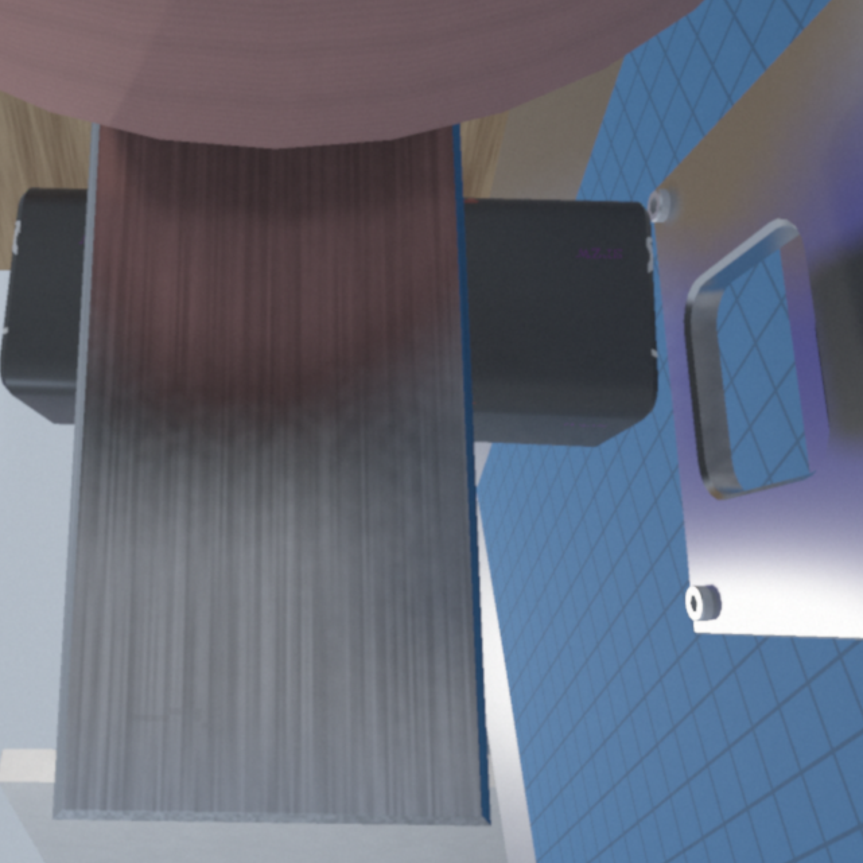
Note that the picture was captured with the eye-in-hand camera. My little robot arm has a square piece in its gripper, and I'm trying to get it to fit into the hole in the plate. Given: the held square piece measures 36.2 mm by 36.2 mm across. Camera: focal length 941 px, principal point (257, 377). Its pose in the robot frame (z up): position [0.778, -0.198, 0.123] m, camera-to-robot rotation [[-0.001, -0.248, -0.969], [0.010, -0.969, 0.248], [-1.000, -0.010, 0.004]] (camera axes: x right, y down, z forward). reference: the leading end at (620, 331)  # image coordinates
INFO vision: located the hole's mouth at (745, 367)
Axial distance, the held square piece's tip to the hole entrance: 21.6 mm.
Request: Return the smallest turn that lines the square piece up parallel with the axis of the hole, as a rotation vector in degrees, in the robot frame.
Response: [3, 4, 0]
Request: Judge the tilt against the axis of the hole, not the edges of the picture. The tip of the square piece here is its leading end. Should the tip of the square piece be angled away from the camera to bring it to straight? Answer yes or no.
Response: yes
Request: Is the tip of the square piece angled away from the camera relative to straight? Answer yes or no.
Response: no
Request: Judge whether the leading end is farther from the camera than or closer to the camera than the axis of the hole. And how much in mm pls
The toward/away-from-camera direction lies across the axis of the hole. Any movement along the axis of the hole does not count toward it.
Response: 0.0 mm
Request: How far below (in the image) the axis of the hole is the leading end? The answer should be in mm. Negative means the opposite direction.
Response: -6.0
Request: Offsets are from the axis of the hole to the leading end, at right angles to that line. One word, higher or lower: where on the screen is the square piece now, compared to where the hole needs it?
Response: higher
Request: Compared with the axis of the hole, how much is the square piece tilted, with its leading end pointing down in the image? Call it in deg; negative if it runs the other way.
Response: 1
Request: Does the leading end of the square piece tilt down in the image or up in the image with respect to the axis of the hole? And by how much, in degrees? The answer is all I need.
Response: down, 1°
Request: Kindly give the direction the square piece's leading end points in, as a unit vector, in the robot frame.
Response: [0.06, -0.04, -1.00]
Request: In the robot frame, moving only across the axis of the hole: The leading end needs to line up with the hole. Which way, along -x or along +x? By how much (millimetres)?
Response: -x, 1.7 mm
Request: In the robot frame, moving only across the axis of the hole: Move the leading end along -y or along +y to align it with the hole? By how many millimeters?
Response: -y, 5.7 mm
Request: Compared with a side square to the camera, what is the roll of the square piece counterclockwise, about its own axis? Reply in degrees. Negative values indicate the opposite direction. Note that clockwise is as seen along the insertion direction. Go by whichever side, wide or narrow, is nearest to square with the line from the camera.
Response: 17
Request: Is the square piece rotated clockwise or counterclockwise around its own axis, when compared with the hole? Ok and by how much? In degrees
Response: clockwise, 1°
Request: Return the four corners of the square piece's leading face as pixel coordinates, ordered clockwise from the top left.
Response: (650, 200), (659, 407), (595, 444), (590, 272)
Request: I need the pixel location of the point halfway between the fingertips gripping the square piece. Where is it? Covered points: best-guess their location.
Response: (274, 329)
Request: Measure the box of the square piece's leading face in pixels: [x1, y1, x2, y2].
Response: [590, 200, 659, 444]
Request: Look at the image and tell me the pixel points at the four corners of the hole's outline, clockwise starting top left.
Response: (682, 295), (795, 209), (831, 466), (704, 499)
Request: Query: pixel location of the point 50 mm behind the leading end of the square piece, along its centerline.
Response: (330, 322)
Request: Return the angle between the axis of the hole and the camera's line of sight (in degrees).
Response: 63°
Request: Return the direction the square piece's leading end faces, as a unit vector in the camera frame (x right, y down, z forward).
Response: [1.00, 0.04, -0.07]
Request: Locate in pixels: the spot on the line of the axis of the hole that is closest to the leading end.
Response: (620, 366)
